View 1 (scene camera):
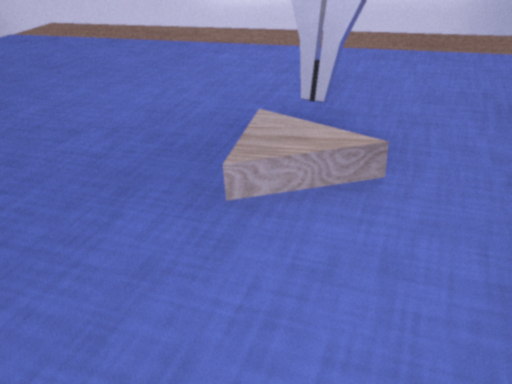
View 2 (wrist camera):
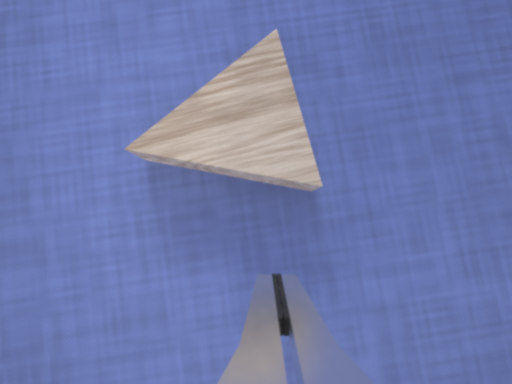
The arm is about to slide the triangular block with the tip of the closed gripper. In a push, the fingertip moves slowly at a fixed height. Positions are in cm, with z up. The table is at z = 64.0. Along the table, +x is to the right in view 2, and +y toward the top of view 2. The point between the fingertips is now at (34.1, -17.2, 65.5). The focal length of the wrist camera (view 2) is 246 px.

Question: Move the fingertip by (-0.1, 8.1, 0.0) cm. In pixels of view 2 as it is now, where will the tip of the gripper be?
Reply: (273, 106)

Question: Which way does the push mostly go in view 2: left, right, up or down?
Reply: up

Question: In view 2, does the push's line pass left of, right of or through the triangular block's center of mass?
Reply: Right of it

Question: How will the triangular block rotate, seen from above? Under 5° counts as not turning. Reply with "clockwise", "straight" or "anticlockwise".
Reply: anticlockwise

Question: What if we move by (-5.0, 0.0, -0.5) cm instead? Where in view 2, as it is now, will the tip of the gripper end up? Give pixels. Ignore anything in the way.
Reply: (166, 278)
